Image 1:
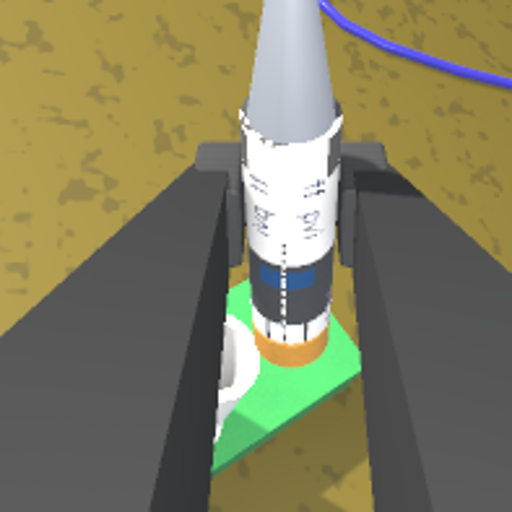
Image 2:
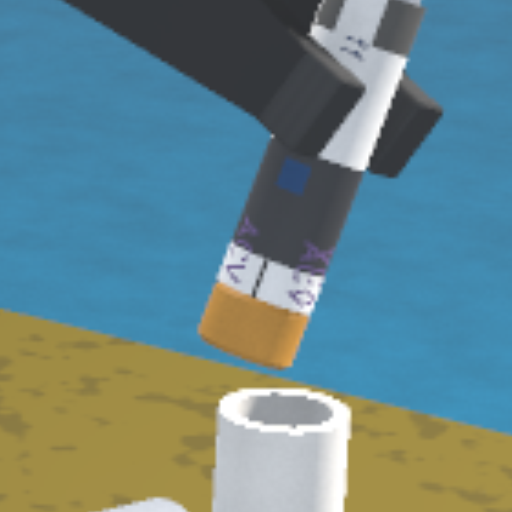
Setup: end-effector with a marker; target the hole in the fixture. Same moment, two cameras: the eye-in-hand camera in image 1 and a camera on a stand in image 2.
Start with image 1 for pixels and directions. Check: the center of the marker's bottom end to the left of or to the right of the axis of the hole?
right

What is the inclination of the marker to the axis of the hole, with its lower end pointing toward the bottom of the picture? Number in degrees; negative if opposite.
7
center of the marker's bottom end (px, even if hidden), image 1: [291, 337]
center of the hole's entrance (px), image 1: [214, 354]
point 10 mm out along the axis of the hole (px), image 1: [226, 335]
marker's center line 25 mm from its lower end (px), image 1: [291, 264]
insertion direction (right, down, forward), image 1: [-0.33, 0.55, 0.77]
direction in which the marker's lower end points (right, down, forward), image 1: [0.00, 0.68, 0.73]
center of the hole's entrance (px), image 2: [284, 410]
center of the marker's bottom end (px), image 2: [242, 353]
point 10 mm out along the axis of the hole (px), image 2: [287, 351]
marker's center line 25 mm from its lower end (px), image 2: [297, 207]
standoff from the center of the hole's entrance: 13.0 mm
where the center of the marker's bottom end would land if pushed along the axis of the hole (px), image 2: [237, 430]
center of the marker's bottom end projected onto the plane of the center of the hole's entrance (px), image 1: [271, 361]
